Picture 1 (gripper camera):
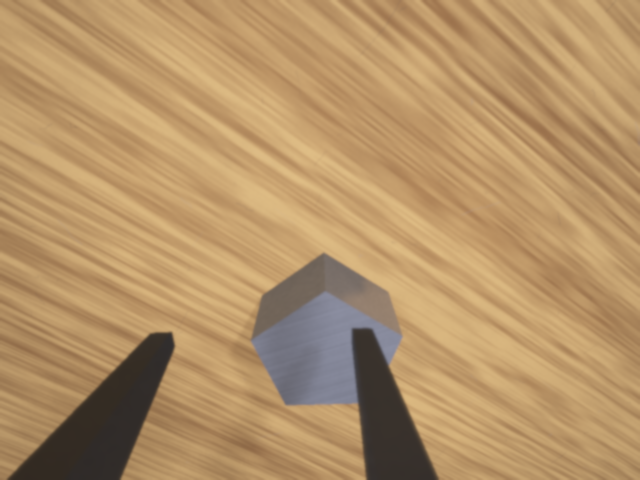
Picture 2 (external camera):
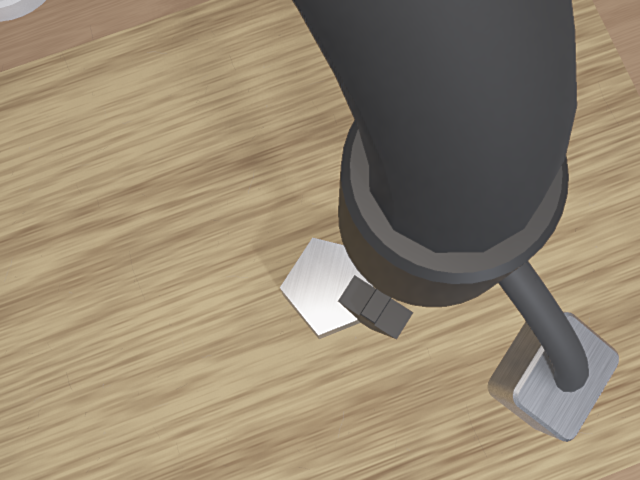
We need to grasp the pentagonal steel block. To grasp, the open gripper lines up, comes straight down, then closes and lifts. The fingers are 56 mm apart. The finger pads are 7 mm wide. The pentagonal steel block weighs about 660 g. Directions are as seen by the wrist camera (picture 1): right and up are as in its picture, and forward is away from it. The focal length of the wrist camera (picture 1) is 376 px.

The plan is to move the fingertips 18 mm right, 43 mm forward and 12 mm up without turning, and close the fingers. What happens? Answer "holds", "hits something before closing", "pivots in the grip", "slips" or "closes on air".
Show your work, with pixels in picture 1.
Open fingertips: (255, 284) and (385, 282)
Their height above the table: 17 mm
Way in: clear.
The fingers overlap it by 17 mm from their tips.
They meet a corner or a slope.
That's too steep for friction to hold.
Answer: slips

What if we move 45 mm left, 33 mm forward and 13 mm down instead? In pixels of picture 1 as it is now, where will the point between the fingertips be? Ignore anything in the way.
(164, 347)

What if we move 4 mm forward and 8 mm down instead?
(264, 357)

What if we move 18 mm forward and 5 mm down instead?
(269, 338)

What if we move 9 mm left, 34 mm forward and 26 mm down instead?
(252, 379)

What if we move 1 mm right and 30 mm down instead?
(265, 431)

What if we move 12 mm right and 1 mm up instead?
(301, 332)
